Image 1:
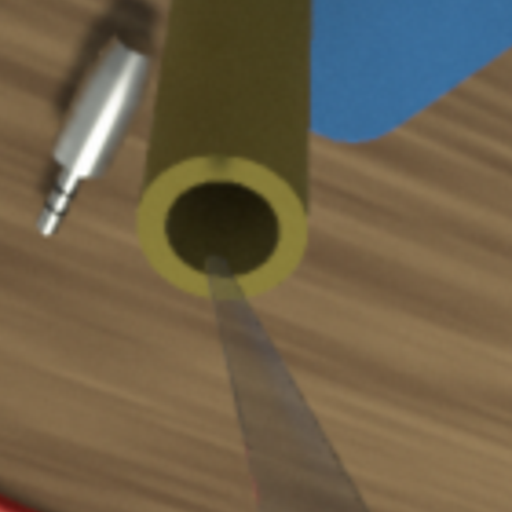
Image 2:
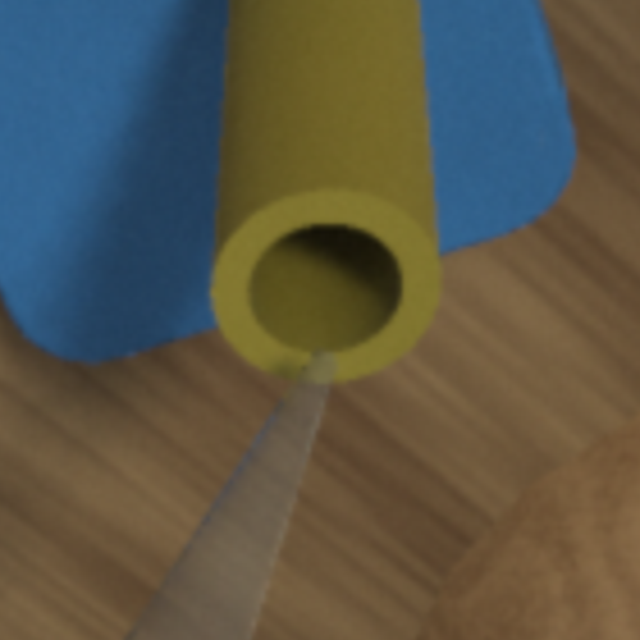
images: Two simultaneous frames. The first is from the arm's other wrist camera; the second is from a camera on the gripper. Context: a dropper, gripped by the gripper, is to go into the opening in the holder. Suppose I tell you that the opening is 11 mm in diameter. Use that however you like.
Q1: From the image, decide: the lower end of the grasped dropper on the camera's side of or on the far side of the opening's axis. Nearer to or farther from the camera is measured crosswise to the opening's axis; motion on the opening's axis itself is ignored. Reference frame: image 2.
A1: Far side
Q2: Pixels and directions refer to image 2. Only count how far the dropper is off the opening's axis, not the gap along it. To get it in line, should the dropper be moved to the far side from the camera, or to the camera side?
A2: To the camera side, 1.2 mm.
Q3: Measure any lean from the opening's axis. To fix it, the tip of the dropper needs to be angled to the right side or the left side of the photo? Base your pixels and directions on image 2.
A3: It needs to be angled to the left side.
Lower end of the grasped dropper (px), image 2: [323, 362]
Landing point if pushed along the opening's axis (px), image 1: [218, 219]
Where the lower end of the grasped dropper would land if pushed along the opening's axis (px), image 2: [322, 303]
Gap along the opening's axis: 7.7 mm
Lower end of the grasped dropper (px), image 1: [214, 264]
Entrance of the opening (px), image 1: [222, 229]
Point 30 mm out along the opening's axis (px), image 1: [205, 424]
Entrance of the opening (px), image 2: [324, 289]
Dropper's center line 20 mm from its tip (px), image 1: [260, 379]
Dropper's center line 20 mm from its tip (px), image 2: [245, 524]
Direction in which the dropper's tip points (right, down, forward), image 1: [-0.32, -0.58, 0.75]
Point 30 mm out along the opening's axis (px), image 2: [326, 543]
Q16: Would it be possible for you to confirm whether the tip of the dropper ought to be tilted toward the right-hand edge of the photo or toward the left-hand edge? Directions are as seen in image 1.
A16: It ought to be tilted toward the right-hand edge.
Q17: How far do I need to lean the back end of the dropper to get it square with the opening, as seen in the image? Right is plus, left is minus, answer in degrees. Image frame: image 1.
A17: -13°
